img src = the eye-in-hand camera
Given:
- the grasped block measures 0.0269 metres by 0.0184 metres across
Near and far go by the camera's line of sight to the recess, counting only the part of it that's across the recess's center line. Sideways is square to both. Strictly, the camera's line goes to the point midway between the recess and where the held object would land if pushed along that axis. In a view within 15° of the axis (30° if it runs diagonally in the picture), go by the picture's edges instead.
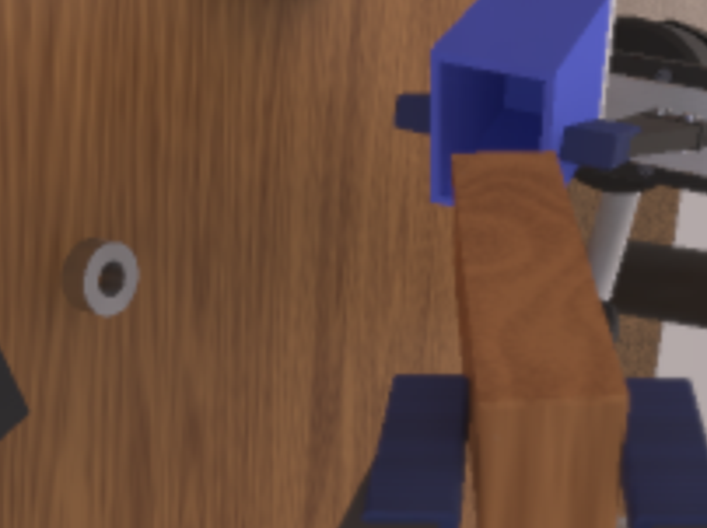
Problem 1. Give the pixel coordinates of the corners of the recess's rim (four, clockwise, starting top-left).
[439, 61], [545, 80], [536, 216], [439, 195]

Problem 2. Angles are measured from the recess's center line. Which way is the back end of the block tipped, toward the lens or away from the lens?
Toward the lens

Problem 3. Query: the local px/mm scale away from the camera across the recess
4.4

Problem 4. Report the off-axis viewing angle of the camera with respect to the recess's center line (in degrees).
33

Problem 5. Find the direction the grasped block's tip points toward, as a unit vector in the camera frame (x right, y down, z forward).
[-0.10, -0.56, 0.82]

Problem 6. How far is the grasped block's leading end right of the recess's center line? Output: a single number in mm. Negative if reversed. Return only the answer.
10.0

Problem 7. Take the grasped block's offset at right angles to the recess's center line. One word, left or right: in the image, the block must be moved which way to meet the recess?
left

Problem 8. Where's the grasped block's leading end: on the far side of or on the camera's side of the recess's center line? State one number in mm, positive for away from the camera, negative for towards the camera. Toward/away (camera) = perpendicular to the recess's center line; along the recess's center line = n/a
3.1

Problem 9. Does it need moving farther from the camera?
No.

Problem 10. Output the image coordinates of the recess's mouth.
[489, 141]

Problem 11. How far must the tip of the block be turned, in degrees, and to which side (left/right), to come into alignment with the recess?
18 degrees, right

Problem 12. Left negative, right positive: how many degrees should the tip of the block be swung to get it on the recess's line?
18°

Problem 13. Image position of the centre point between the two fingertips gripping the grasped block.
[541, 396]

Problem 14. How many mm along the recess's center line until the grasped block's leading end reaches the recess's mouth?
13.9 mm

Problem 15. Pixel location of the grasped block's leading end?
[502, 218]

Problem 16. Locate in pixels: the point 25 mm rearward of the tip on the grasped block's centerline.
[515, 288]

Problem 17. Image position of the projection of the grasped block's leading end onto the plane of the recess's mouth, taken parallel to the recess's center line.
[525, 182]

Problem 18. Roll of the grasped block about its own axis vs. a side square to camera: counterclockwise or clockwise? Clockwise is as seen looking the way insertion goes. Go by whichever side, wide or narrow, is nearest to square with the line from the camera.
clockwise
